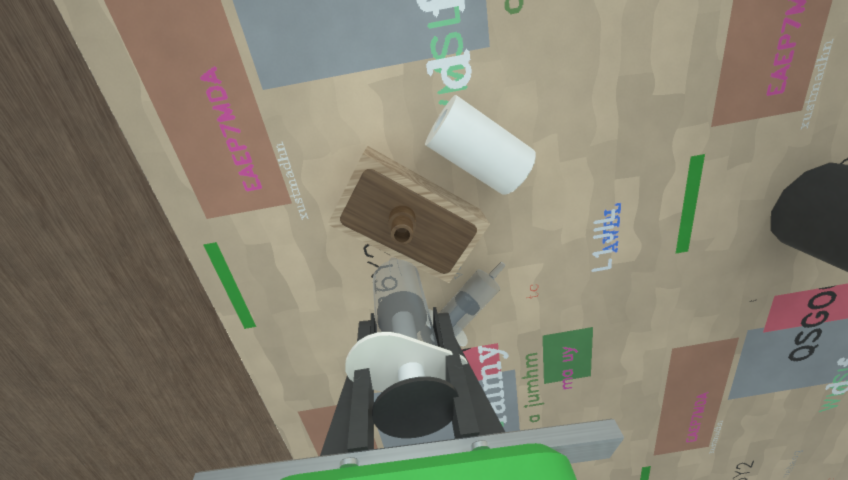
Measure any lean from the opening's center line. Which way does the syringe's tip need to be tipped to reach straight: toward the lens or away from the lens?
Away from the lens, by 4°.
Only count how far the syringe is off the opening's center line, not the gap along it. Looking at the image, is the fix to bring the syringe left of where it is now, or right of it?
The fix is to bring it right.
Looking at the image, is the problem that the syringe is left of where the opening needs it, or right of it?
It's left of it.
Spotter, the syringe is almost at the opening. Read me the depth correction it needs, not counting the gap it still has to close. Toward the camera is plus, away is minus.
+9 mm
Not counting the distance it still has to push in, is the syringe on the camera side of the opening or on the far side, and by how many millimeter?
On the far side, 9 mm.
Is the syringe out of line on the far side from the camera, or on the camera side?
On the far side from the camera, 9 mm.
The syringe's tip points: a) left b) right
a
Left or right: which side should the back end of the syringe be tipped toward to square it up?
Left
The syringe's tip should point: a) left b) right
b
